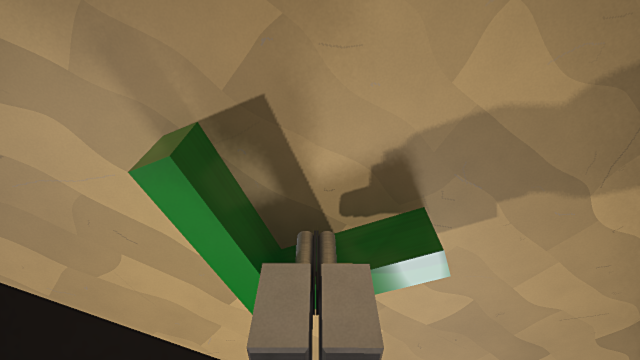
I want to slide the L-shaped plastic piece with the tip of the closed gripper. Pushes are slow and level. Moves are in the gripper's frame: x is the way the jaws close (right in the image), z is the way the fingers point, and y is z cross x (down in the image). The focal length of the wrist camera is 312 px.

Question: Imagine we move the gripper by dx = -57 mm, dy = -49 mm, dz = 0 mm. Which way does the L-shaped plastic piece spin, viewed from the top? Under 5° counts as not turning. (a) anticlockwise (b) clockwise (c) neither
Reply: a

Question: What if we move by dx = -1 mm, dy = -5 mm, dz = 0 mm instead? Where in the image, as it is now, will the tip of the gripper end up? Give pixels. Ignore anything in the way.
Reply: [314, 234]

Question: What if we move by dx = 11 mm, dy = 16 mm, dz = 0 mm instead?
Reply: [339, 266]
